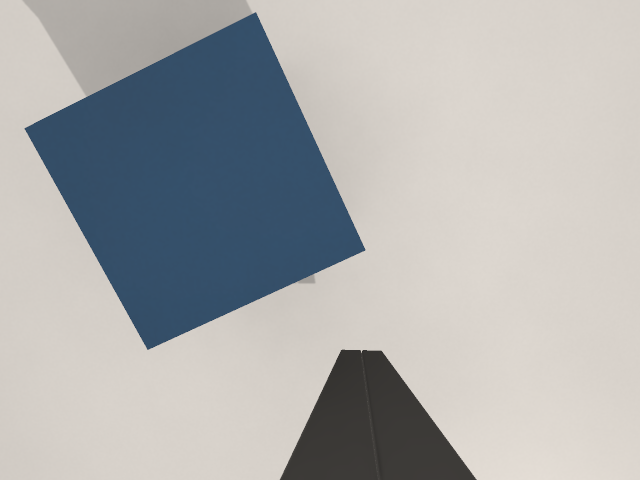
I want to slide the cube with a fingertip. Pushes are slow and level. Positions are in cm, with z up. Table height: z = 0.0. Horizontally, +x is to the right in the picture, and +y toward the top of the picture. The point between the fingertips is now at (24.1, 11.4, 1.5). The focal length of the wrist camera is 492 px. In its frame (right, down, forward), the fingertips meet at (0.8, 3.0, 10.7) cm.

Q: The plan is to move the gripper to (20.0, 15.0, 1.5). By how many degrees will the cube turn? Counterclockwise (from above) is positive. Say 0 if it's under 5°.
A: -44
